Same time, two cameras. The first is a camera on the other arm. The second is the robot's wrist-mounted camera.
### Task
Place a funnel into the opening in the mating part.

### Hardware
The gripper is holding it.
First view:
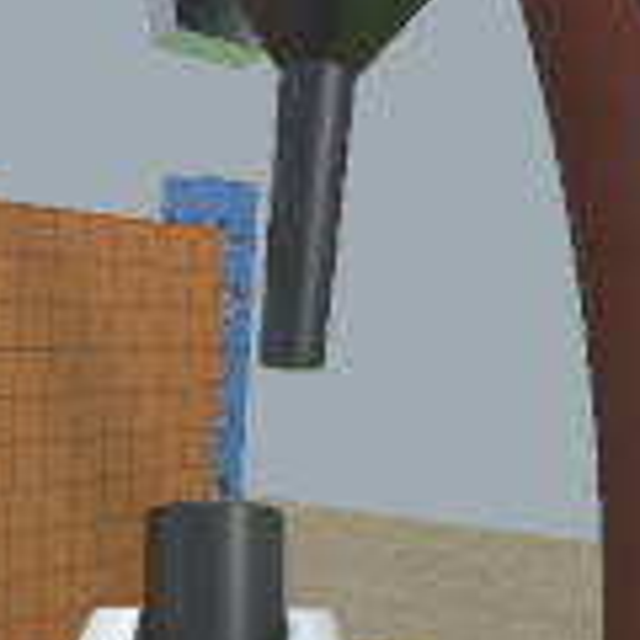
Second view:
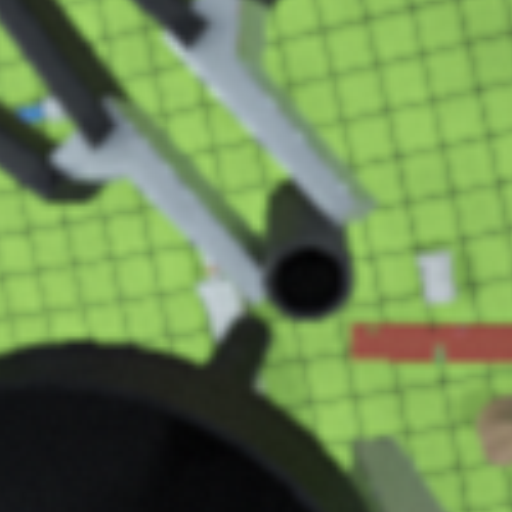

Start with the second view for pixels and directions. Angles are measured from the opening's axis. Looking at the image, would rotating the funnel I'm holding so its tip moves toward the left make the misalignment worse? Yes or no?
No

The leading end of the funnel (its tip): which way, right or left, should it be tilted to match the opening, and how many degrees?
Left, 10°

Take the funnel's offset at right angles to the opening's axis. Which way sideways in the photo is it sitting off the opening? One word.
left

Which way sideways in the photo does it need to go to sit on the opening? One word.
right

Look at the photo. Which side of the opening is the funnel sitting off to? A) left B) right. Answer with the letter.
A

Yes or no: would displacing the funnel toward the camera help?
Yes

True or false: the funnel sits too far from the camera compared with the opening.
True

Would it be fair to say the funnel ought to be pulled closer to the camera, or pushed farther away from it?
pulled
